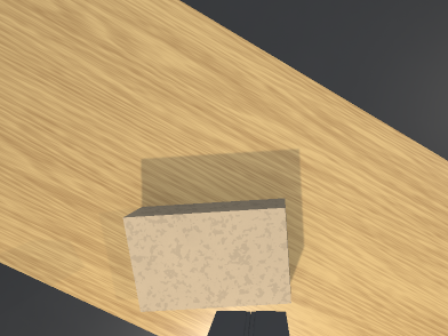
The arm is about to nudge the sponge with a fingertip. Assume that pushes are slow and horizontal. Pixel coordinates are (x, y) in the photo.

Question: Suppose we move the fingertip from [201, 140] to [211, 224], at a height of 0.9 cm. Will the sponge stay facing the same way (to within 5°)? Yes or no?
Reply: Yes
